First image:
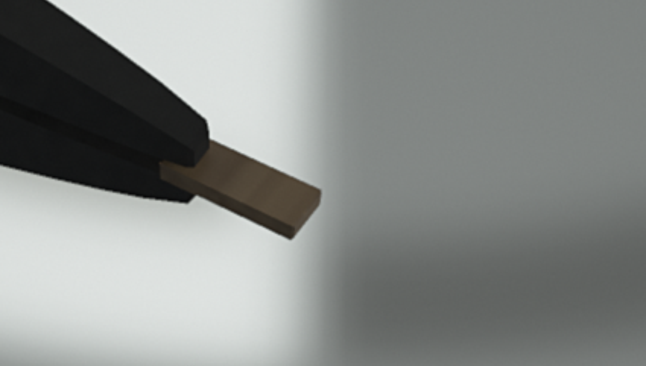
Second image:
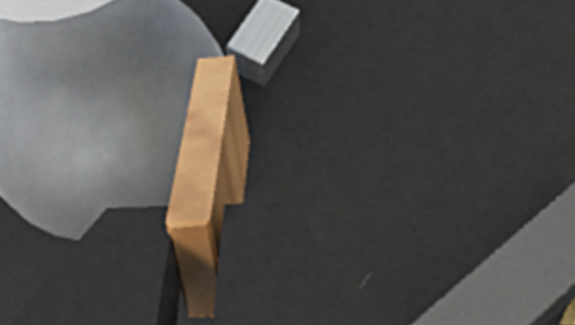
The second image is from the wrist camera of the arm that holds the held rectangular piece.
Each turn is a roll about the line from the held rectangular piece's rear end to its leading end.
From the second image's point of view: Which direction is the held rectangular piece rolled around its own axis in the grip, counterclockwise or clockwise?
counterclockwise

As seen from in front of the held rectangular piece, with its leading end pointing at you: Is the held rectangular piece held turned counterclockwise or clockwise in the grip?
clockwise

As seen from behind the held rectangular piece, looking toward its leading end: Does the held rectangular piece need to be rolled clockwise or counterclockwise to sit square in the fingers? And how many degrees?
clockwise, 5 deg
